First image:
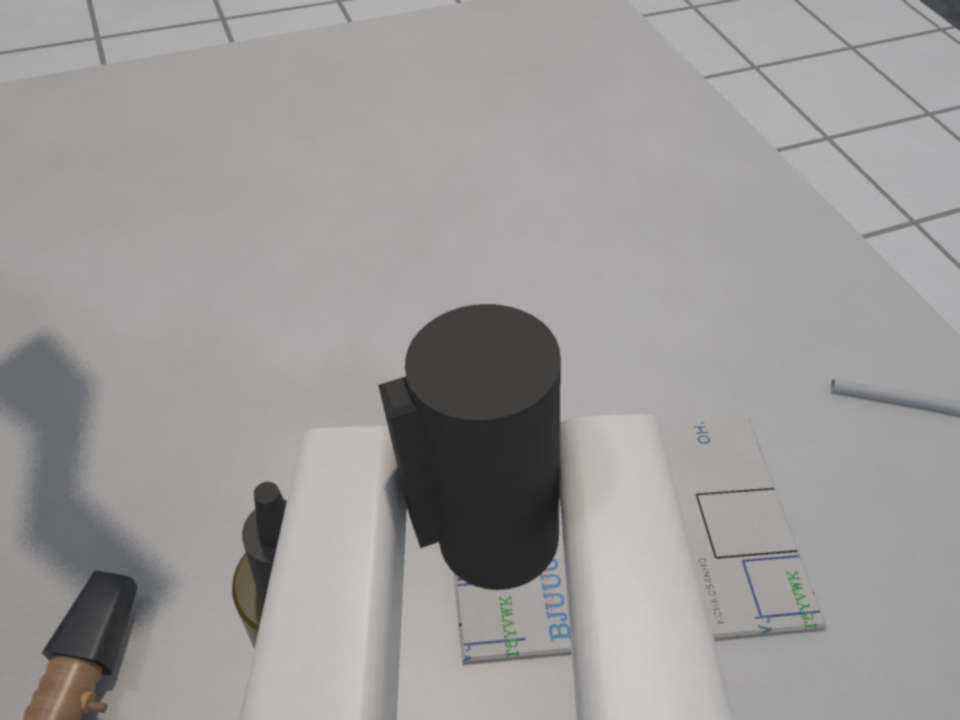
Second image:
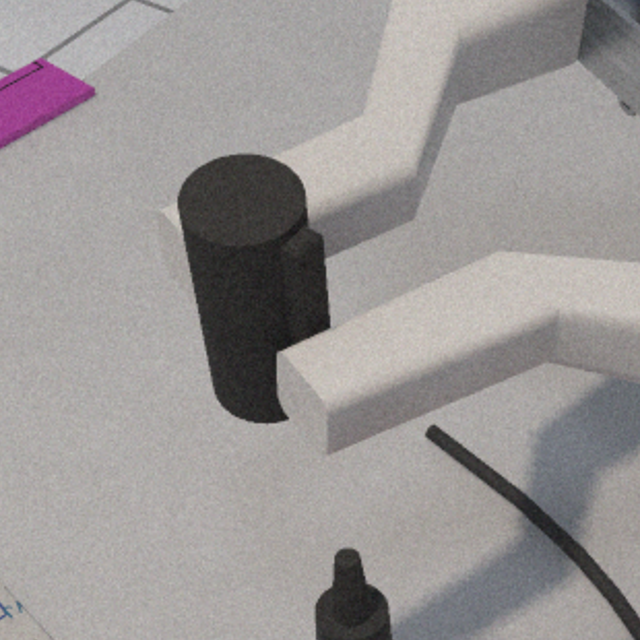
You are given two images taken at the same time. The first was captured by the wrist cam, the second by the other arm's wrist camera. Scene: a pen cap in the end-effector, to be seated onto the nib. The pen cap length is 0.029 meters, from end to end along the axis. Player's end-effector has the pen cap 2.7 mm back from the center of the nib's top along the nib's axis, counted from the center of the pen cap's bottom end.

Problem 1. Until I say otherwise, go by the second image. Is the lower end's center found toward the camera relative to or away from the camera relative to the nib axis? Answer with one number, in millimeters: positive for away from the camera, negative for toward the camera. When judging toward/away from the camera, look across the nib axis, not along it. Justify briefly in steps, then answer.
The second image: lower end at (268, 381), nib at (347, 557)
The first image: lower end at (498, 536), nib at (266, 492)
Let g be the gap along the axis, d the offset away from the second image's camera, and s the offset to the right in the second image
s ≈ -6.7 mm
In the second image it looks 21.5 mm out along the axis: 0.65 g + 0.76 d + 0.02 s = 21.5
In the first image it looks -12.1 mm out along the axis: 0.52 g - 0.66 d - 0.55 s = -12.1
Solving: g = 2.8 mm, d = 26.1 mm
Answer: 26.1

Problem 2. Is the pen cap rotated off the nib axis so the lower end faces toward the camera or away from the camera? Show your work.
If it were straight, the pen cap would be seen about 48° from end-on
It's seen about 40° from end-on
Its rear end leans 48 - 40 = 8° toward the camera, so its lower end points away from the camera
Answer: away
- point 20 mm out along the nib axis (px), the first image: (235, 388)
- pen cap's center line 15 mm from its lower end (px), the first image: (491, 454)
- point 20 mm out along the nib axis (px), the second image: (336, 426)
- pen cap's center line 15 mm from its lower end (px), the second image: (255, 293)
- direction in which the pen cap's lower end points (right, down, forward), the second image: [-0.02, 0.49, 0.87]
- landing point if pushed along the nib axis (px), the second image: (270, 398)
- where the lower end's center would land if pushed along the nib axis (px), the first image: (497, 547)

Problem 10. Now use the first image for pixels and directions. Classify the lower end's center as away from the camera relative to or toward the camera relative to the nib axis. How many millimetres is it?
10.0 mm toward
